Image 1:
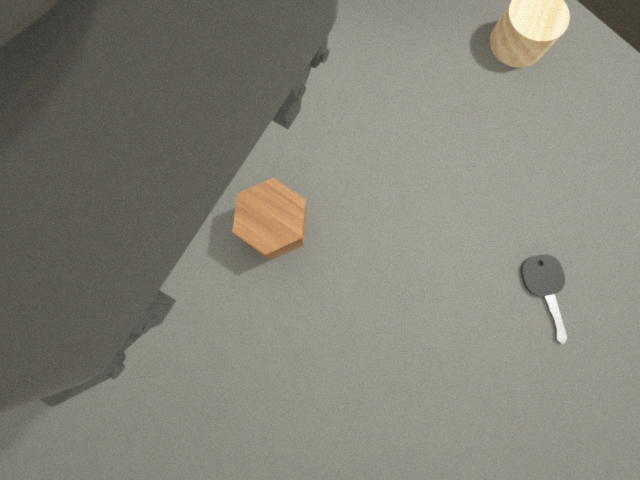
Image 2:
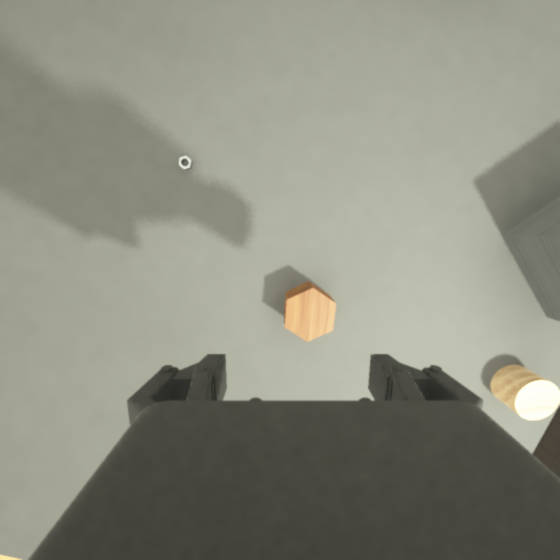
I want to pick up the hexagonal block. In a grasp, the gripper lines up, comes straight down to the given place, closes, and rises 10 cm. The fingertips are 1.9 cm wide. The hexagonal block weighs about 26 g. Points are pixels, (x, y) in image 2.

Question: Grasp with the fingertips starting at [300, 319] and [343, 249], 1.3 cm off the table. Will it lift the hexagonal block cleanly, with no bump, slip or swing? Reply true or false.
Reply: false
